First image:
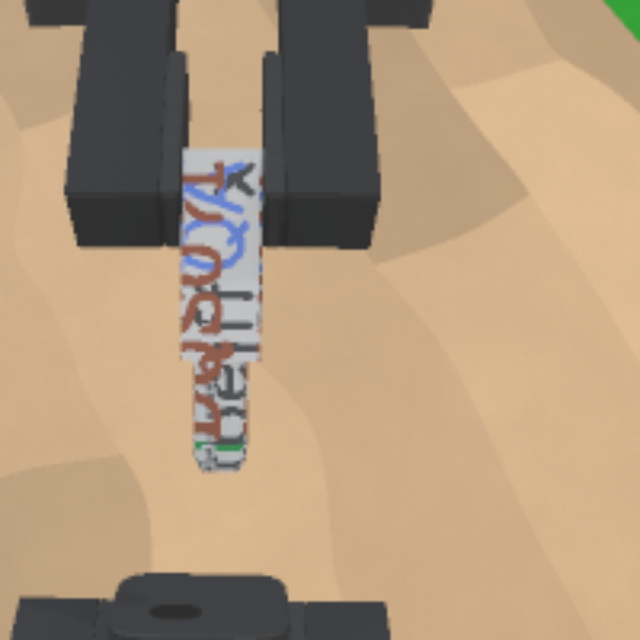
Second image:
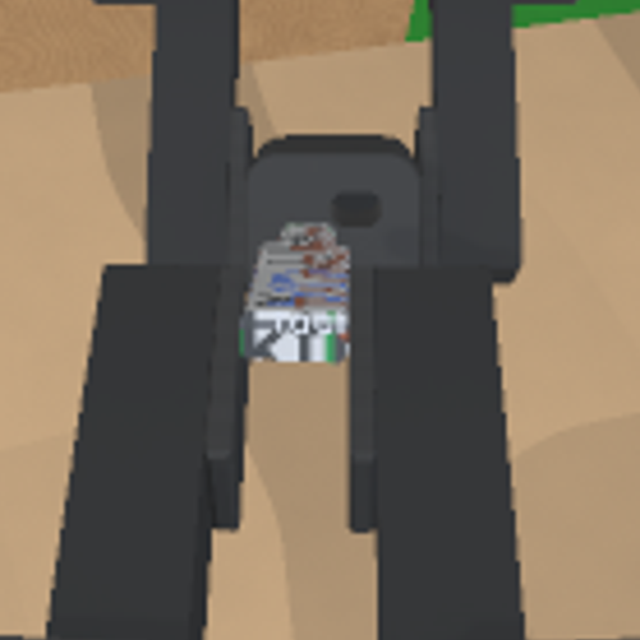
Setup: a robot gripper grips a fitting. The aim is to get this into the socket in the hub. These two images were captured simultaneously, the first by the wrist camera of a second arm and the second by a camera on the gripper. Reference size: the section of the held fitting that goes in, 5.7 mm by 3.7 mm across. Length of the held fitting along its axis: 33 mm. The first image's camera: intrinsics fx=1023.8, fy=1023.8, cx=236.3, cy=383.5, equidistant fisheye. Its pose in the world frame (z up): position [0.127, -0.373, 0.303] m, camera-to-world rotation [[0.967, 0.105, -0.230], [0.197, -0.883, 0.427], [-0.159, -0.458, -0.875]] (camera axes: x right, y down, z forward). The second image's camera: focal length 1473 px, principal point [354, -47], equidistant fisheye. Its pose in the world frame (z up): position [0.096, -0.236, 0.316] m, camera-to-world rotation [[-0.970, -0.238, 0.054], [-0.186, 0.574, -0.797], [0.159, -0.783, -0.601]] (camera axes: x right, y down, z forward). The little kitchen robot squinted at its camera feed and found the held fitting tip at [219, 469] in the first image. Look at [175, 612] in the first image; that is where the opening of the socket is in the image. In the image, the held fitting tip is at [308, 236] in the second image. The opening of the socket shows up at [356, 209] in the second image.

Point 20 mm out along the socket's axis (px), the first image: [173, 435]
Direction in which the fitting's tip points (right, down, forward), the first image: [-0.01, 0.99, 0.12]
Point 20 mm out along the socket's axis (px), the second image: [356, 244]
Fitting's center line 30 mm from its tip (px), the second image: [296, 324]
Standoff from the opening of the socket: 16.3 mm
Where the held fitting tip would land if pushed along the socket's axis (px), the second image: [312, 209]
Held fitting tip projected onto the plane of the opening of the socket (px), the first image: [219, 612]
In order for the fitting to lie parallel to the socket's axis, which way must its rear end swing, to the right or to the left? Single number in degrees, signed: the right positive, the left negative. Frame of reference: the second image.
0
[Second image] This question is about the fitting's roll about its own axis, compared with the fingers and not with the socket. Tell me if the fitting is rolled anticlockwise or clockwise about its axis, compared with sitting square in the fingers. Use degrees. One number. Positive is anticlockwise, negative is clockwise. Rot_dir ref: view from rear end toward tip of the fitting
-2
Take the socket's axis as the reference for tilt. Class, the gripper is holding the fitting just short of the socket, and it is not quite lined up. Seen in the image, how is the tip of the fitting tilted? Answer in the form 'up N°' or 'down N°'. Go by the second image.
up 3°
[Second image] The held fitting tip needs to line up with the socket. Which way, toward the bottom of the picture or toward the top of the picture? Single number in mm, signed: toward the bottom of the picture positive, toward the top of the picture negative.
0.1
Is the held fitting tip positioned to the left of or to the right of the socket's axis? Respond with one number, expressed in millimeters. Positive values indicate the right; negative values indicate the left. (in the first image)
4.8
